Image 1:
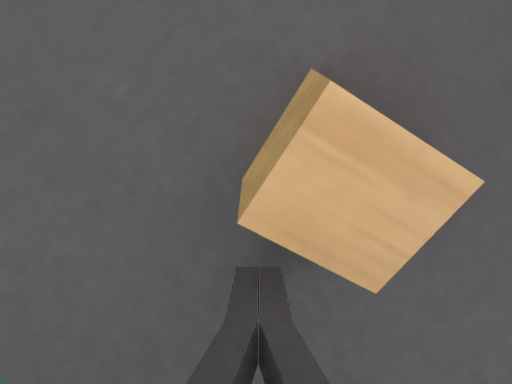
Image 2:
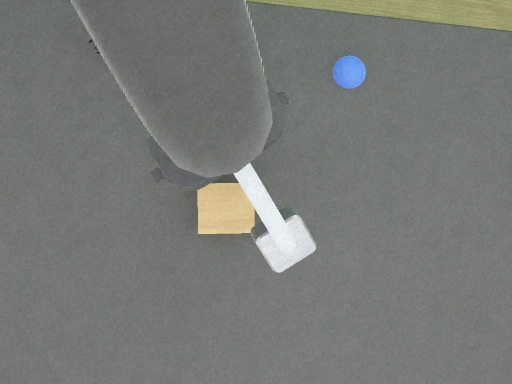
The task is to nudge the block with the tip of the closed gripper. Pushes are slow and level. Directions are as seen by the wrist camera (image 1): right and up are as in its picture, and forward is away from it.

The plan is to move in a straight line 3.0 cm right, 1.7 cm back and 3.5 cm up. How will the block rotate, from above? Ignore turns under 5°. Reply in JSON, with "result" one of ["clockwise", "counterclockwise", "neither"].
{"result": "counterclockwise"}

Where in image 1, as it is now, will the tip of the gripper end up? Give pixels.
[347, 198]

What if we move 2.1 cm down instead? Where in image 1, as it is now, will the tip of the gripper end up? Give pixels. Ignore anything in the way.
[258, 342]

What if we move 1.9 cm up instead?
[258, 238]
